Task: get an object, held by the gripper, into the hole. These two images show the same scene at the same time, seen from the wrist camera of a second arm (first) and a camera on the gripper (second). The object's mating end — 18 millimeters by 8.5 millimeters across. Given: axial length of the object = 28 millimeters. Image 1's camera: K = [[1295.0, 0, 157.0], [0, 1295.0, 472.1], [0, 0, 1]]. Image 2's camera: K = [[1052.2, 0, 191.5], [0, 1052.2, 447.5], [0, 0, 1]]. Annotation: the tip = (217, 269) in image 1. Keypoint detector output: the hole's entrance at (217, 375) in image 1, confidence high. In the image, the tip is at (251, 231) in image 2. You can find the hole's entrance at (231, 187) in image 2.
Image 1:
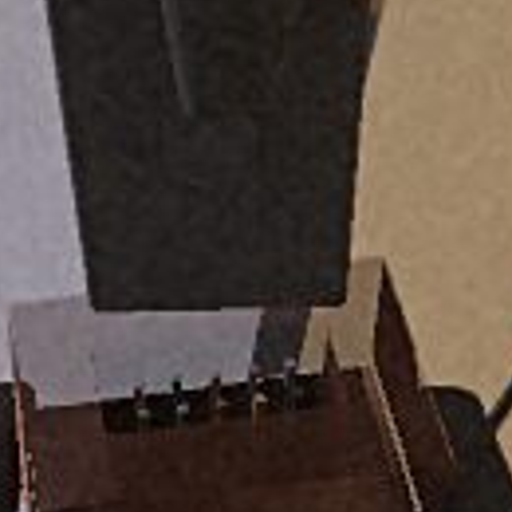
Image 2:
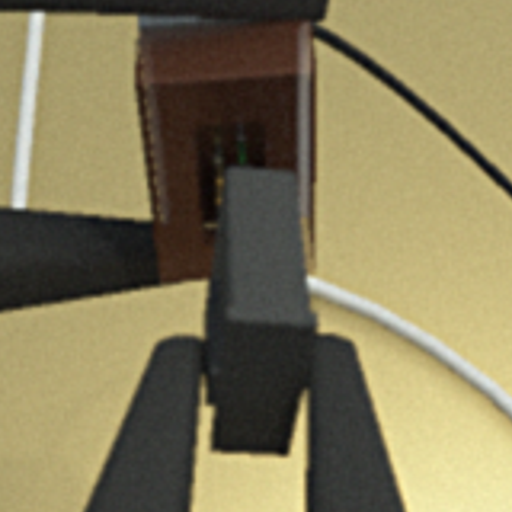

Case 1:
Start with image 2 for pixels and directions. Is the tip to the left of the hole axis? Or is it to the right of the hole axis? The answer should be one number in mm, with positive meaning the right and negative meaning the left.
2.1

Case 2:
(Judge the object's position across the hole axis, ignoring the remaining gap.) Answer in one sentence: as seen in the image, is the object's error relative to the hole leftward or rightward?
Its error is rightward.

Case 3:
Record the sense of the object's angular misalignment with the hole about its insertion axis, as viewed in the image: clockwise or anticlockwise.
clockwise

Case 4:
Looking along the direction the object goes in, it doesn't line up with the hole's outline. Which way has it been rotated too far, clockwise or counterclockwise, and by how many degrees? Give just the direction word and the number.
clockwise 9

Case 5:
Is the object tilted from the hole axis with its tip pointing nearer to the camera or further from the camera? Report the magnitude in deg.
1° further

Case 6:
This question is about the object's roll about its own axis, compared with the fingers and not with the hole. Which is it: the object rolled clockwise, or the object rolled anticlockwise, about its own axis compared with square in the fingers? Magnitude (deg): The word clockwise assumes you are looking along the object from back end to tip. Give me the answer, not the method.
9° clockwise

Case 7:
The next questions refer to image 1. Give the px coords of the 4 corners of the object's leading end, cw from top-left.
(95, 232), (340, 225), (347, 310), (88, 316)

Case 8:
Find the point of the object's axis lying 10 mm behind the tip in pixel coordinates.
(213, 159)

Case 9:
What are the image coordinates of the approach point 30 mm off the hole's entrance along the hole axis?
(214, 30)

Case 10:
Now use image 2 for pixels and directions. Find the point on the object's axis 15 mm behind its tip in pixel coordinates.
(255, 311)

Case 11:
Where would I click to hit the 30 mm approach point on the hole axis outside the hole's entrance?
(238, 348)

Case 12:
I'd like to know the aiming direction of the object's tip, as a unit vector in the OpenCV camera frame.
[0.00, -0.74, 0.67]

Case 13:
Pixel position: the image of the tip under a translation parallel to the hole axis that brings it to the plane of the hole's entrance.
(248, 188)

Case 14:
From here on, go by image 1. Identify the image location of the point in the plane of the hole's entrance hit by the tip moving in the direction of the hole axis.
(218, 354)
